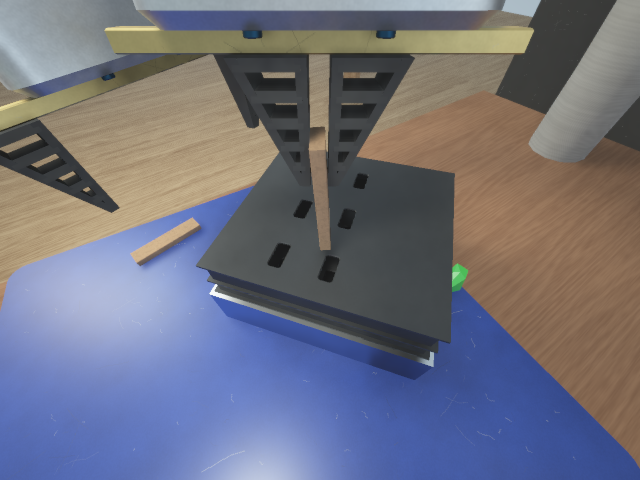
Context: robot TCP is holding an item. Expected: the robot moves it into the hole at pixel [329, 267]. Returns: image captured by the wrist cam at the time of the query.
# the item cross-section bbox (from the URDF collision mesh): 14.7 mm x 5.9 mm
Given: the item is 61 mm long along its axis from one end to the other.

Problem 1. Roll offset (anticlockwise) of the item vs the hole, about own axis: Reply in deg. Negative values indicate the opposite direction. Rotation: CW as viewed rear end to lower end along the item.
19

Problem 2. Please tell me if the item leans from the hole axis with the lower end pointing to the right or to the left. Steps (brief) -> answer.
Lower end at (325, 239)
50 mm back along its center line: (319, 162)
If it were straight, that would be at (324, 160)
The difference has a component of 5.6 px to the left
At about 2.54 px/mm, that's 5.6 / 2.54 = 2.2 mm
Its rear end leans asin(2.2 / 50) = 3° that way, so its lower end points to the right
So: Right

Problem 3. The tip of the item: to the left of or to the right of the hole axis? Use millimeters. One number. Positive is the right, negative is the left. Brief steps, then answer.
Lower end at (325, 239), hole at (329, 267)
Gap along the axis ≈ 8.6 mm
Pushed straight in, it lands at (325, 248)
Its miss has a component of 3.9 px to the left
Scale that way ≈ 1.79 px/mm
Offset = 3.9 / 1.79 = 2.2 mm
So: -2.2

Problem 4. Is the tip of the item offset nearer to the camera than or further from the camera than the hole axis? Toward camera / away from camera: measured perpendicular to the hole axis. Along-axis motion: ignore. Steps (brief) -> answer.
Lower end at (325, 239), hole at (329, 267)
Gap along the axis ≈ 8.6 mm
Pushed straight in, it lands at (325, 248)
Its miss has a component of 19.3 px further from the camera
Scale that way ≈ 1.47 px/mm
Offset = 19.3 / 1.47 = 13.1 mm
So: Further

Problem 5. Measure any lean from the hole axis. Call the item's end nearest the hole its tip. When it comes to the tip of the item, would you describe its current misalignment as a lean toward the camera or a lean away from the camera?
Away
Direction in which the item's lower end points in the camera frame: [0.07, 0.59, 0.81]
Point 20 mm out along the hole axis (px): (329, 245)
